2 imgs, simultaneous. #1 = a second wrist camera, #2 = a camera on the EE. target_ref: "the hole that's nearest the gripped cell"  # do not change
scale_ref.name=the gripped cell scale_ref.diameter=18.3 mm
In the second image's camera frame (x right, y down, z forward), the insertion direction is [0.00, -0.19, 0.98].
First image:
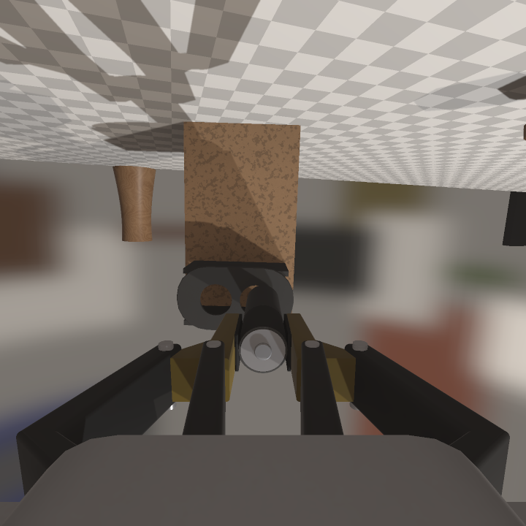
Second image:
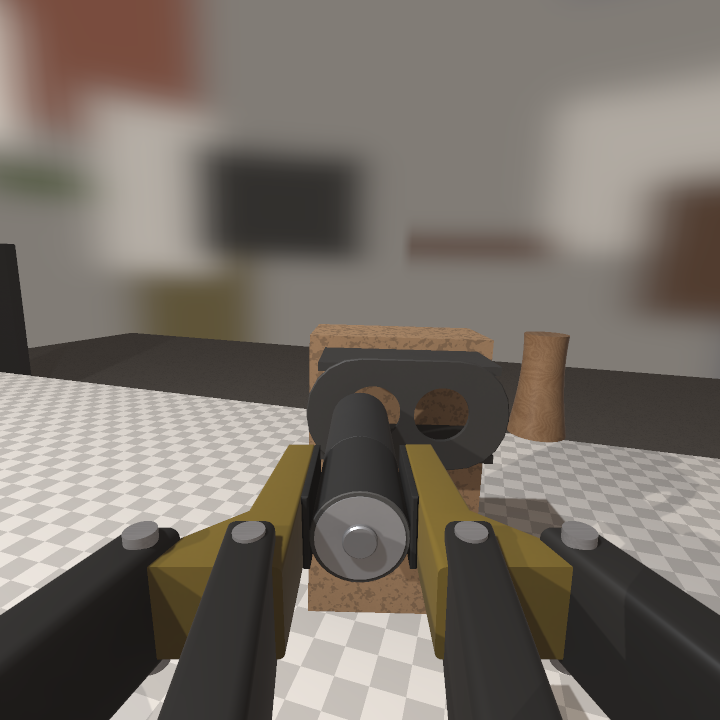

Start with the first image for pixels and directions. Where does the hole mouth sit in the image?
(255, 301)
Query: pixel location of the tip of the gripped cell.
(262, 300)
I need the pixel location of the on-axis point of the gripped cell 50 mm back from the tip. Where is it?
(262, 334)
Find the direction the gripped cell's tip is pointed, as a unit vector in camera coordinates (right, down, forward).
[0.00, -0.16, 0.99]
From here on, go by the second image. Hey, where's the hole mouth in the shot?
(372, 413)
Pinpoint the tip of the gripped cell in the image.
(360, 419)
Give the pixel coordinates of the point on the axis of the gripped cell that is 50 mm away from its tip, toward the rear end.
(360, 496)
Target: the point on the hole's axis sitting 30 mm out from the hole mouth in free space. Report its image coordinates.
(376, 449)
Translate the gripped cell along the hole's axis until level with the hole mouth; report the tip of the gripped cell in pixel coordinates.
(360, 416)
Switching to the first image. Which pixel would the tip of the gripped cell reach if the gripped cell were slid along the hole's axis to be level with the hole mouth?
(262, 299)
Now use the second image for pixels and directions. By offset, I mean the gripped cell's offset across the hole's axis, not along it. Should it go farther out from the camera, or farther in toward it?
Farther in toward the camera, 1 mm.
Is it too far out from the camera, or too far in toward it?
Too far out from the camera, 1 mm.
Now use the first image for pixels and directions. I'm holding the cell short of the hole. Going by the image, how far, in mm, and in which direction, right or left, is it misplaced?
4 mm, right
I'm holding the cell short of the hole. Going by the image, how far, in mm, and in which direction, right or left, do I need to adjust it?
4 mm, left
